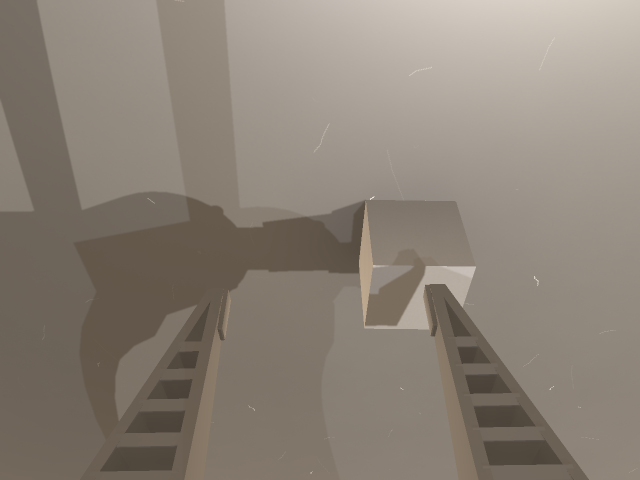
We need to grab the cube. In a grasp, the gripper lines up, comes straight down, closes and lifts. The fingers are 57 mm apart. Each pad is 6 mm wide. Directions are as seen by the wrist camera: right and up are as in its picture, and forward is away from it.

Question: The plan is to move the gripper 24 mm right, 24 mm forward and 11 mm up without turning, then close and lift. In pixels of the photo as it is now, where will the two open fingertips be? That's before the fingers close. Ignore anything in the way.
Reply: (312, 254) and (480, 250)

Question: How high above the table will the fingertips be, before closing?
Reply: 17 mm

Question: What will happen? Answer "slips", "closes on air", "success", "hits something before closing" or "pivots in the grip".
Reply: success
